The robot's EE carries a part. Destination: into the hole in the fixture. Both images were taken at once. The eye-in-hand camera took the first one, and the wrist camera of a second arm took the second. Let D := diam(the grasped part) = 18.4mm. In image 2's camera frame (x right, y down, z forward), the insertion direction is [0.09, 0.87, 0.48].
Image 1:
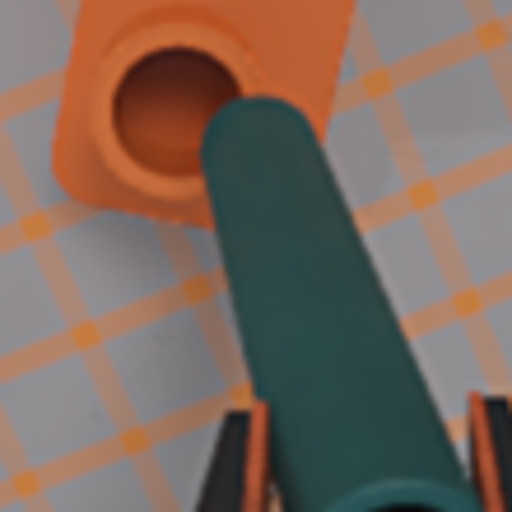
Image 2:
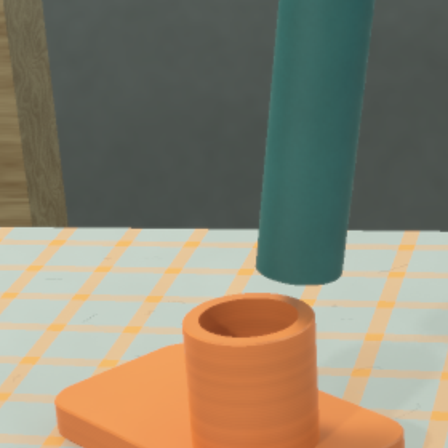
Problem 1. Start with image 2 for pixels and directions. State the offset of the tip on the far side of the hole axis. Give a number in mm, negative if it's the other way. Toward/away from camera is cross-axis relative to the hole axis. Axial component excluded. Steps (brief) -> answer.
Tip at (298, 268), hole at (248, 317)
Gap along the axis ≈ 7.4 mm
Pushed straight in, it lands at (300, 301)
Its miss has a component of 12.9 px further from the camera
Scale that way ≈ 1.81 px/mm
Offset = 12.9 / 1.81 = 7.1 mm
Answer: 7.1

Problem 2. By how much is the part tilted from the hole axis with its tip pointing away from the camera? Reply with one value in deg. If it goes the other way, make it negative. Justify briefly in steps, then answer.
If it were straight, the part would be seen about 69° from end-on
It's seen about 68° from end-on
Its tail end leans 69 - 68 = 1° nearer to the camera, so its tip points further from the camera
Answer: 1

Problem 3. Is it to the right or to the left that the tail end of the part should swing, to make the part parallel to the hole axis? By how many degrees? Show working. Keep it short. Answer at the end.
Tip at (298, 268)
50 mm back along its center line: (323, 29)
If it were straight, that would be at (288, 28)
The difference has a component of 34.7 px to the right
At about 5.16 px/mm, that's 34.7 / 5.16 = 6.7 mm
Its tail end leans asin(6.7 / 50) = 8° that way, so its tip points to the left
Answer: 8 deg left

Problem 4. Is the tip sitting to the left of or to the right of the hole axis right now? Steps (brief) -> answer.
Tip at (298, 268), hole at (248, 317)
Gap along the axis ≈ 7.4 mm
Pushed straight in, it lands at (300, 301)
Its miss has a component of 52.7 px to the right
Scale that way ≈ 4.74 px/mm
Offset = 52.7 / 4.74 = 11.1 mm
Answer: right
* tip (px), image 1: (258, 152)
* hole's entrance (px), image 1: (178, 112)
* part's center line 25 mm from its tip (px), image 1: (277, 207)
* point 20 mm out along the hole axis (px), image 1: (178, 135)
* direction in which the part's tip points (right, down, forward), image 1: [-0.15, -0.25, 0.96]
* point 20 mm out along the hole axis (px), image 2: (242, 226)
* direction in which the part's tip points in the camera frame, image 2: [-0.05, 0.86, 0.50]
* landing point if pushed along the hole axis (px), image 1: (256, 143)

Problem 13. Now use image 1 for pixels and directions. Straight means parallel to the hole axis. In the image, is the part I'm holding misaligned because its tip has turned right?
No

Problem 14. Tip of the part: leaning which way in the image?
Left
